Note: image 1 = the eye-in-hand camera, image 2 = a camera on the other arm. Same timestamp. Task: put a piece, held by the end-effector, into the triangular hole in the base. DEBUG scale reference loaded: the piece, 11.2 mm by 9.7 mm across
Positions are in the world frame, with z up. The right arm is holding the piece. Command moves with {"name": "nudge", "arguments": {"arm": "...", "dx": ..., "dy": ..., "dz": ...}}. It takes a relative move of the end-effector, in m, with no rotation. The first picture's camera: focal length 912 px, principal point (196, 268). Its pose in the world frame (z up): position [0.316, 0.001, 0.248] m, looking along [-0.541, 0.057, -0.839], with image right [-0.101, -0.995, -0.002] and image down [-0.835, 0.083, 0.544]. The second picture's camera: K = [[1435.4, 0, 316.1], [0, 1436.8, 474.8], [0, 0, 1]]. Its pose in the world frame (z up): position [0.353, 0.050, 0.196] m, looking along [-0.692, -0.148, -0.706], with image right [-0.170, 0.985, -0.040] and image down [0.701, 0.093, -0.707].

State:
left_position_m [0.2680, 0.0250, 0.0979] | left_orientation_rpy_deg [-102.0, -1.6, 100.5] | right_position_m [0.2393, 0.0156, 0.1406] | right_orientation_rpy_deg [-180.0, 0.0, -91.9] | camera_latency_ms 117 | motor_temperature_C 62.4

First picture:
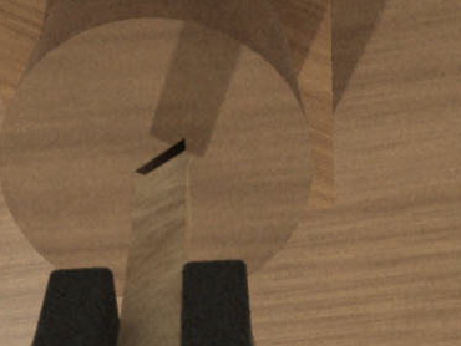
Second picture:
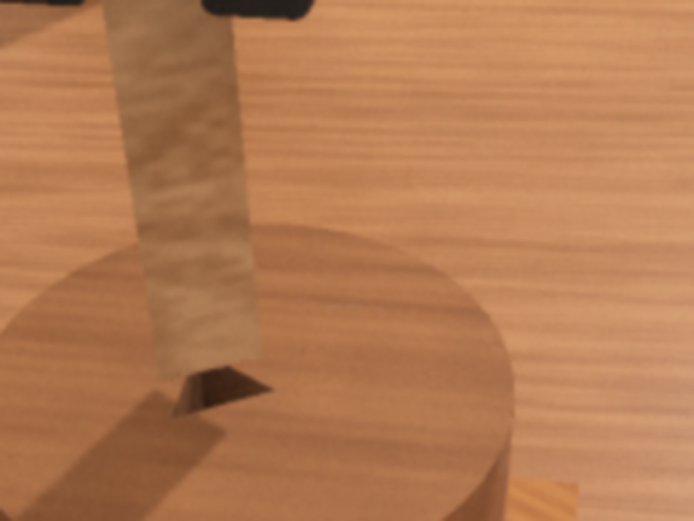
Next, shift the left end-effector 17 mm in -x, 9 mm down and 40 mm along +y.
{"name": "nudge", "arguments": {"arm": "left", "dx": -0.0170, "dy": 0.0400, "dz": -0.0090}}

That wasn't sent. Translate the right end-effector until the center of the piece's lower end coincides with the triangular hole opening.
{"name": "nudge", "arguments": {"arm": "right", "dx": -0.0007, "dy": 0.0006, "dz": -0.0049}}
